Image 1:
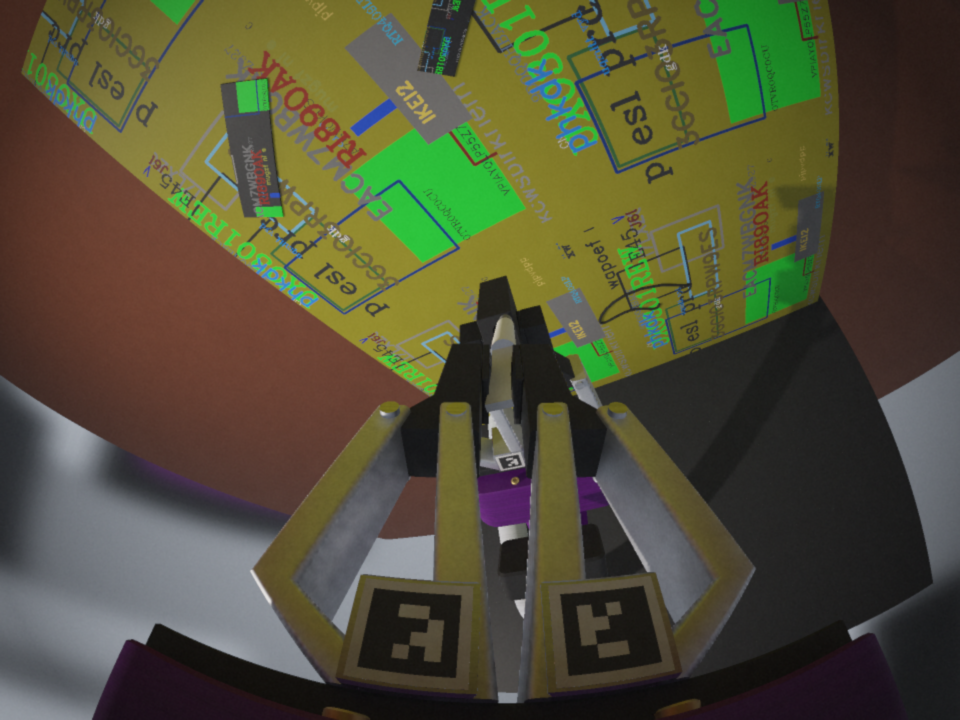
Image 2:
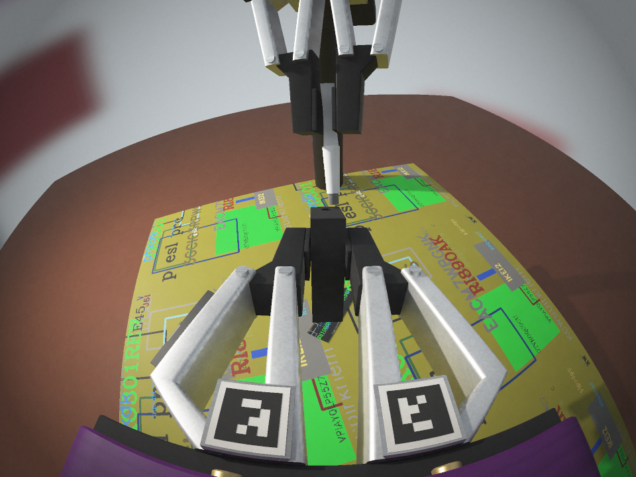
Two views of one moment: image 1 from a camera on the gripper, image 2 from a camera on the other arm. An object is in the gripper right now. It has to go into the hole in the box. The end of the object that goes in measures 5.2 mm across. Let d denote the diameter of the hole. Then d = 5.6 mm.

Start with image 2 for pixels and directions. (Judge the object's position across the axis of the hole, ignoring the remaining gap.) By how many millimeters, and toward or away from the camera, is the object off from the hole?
4.8 mm away from the camera.
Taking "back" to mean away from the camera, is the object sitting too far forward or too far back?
too far back
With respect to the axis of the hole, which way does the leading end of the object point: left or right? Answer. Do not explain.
right
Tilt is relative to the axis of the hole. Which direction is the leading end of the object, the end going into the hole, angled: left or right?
right
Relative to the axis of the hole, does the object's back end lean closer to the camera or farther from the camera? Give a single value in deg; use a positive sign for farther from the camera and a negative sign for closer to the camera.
3
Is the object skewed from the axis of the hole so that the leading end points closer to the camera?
yes
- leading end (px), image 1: (505, 320)
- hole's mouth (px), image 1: (500, 330)
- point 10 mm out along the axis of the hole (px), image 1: (500, 341)
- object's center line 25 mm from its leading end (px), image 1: (503, 346)
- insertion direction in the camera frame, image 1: [0.03, -0.48, 0.87]
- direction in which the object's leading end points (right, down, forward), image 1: [0.09, -0.45, 0.89]
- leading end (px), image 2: (333, 204)
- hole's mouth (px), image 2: (327, 209)
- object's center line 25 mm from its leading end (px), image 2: (331, 153)
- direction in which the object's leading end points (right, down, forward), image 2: [0.05, 0.97, 0.25]
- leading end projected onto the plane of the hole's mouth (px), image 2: (333, 207)
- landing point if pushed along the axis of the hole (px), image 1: (505, 318)
